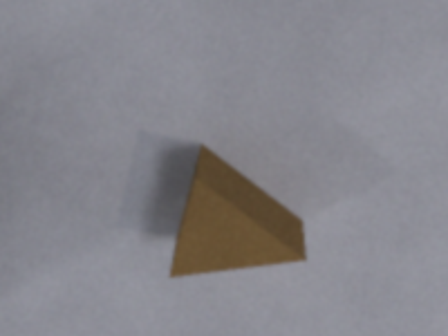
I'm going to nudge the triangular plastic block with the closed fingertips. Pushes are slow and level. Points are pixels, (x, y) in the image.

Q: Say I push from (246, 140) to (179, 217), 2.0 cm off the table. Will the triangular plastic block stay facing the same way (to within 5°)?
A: No
